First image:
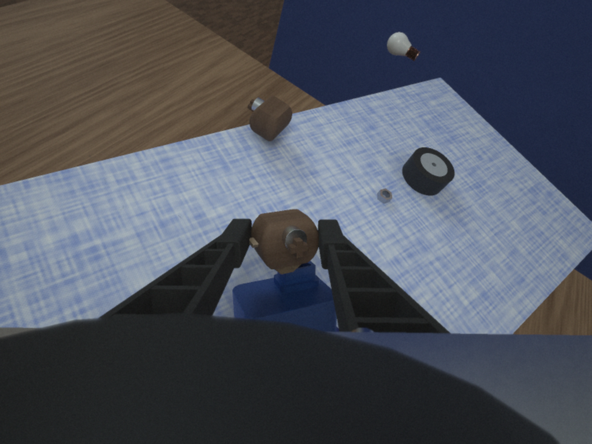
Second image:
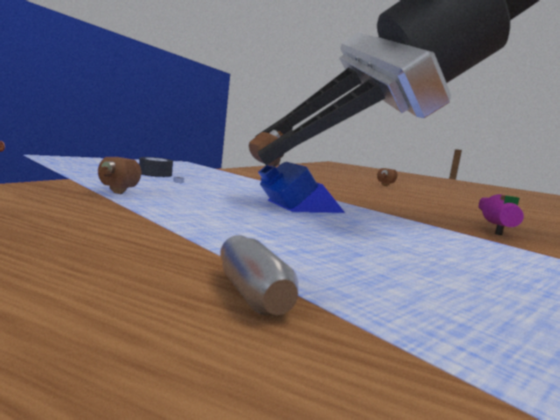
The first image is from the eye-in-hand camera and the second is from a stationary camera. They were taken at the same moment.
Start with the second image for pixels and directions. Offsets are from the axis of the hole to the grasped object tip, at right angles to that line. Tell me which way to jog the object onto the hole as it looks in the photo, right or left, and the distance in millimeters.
Left, 9.3 millimeters
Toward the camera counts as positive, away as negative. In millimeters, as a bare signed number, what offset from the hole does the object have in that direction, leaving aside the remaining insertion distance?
6.1
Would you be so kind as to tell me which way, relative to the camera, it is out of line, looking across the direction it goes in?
Toward the camera
